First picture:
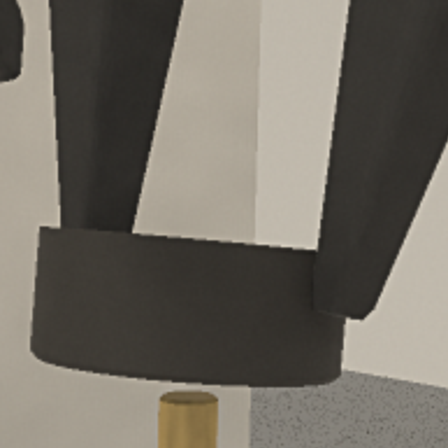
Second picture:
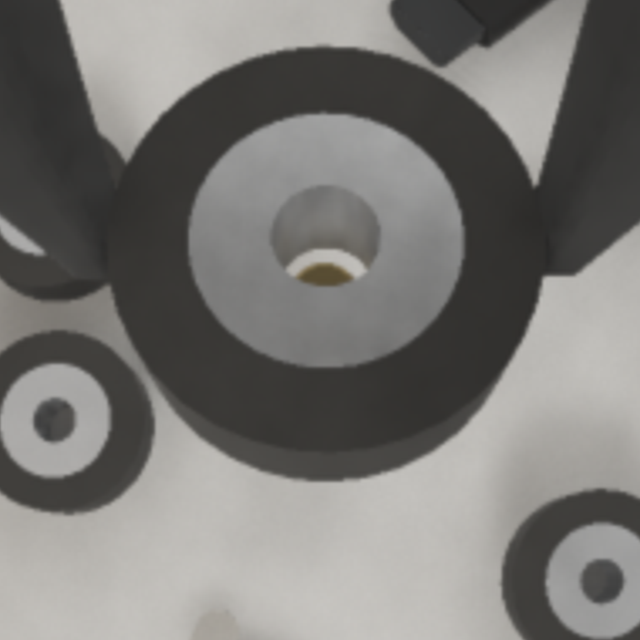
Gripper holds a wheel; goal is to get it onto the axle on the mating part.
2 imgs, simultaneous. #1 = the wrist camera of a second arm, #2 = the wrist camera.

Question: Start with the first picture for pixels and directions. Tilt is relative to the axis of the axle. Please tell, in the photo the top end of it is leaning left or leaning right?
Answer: right
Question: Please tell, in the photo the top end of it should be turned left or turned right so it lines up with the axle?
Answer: left
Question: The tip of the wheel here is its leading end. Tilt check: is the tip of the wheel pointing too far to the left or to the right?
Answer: left
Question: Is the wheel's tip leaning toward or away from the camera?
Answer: It's leaning toward the camera.
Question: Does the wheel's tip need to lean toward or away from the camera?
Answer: It needs to lean away from the camera.
